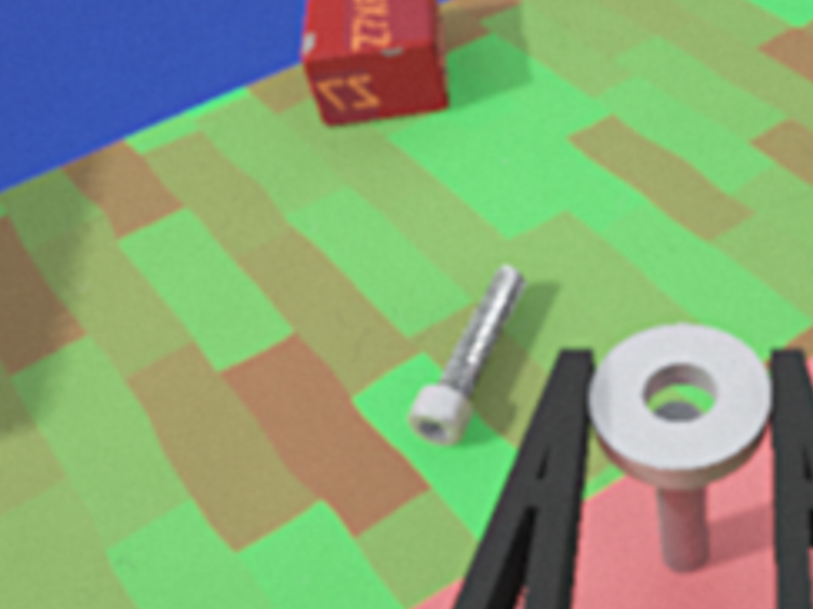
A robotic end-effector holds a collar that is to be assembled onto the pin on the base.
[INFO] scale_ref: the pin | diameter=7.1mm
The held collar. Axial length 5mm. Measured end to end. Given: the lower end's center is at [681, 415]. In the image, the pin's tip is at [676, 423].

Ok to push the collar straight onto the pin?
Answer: Yes. It's lined up and straight, so slide it straight on.
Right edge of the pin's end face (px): [704, 421]
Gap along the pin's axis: 0.11 cm
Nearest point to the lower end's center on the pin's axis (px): [676, 417]
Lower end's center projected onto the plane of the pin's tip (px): [681, 420]
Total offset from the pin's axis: 0.08 cm
